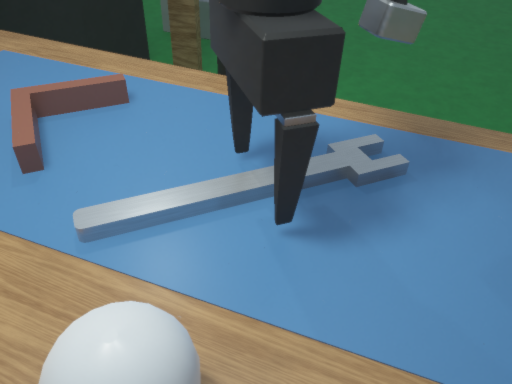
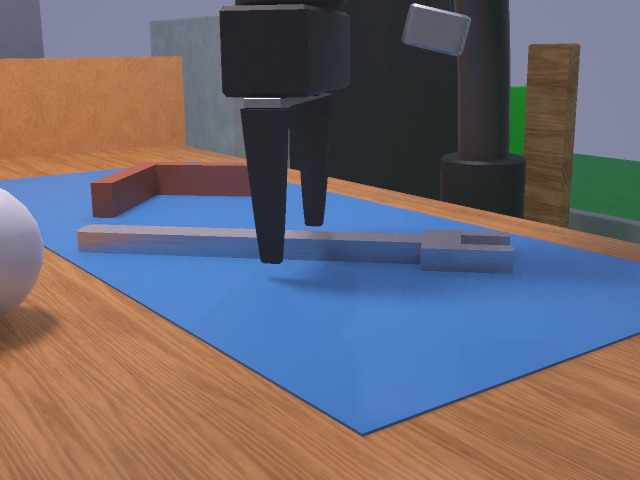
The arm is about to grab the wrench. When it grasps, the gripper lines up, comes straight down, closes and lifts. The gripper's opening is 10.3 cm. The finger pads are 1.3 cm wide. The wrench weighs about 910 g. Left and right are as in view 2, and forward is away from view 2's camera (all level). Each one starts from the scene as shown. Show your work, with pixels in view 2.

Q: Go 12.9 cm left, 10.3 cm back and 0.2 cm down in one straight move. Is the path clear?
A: Path of the gripper's tip: (294, 242) to (49, 293)
Height above the table: 0.9 cm to 0.7 cm
After 4.9 cm, a finger hits the wrench at (266, 229).
Answer: No

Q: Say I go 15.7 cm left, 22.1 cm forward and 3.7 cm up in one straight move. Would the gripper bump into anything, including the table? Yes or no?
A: Path of the gripper's tip: (294, 242) to (131, 148)
Height above the table: 0.9 cm to 4.6 cm
Nothing is in the way.
Answer: No

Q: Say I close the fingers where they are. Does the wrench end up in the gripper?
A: Open fingertips: (272, 262) and (313, 226)
Their height above the table: 0.9 cm
Way in: clear.
The fingers overlap it by 0.5 cm from their tips.
Width at the pads: 2.5 cm
Once gripped, the pads press on it head-on.
Weight: about 910 g
Center of mass: (306, 245), 0.7 cm horizontally from the middle of where it's gripped
The pads can hold that.
Answer: Yes

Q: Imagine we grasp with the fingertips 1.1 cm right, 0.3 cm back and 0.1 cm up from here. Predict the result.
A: Open fingertips: (289, 262) and (328, 225)
Their height above the table: 1.0 cm
Way in: clear.
The fingers overlap it by 0.4 cm from their tips.
Width at the pads: 2.4 cm
Once gripped, the pads press on it head-on.
Weight: about 910 g
Center of mass: (306, 245), 0.4 cm horizontally from the middle of where it's gripped
The pads can hold that.
Answer: It's held firmly, and lifts cleanly.

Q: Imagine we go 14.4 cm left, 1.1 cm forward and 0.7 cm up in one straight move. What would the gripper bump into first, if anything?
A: Path of the gripper's tip: (294, 242) to (82, 230)
Height above the table: 0.9 cm to 1.6 cm
Nothing is in the way.
Answer: Nothing

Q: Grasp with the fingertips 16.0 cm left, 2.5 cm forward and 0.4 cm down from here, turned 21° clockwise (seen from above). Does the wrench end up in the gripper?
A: Open fingertips: (1, 258) and (123, 228)
Their height above the table: 0.5 cm
Way in: clear.
The fingers overlap it by 1.0 cm from their tips.
They only catch its edge, so the first finger pushes it aside.
Answer: No
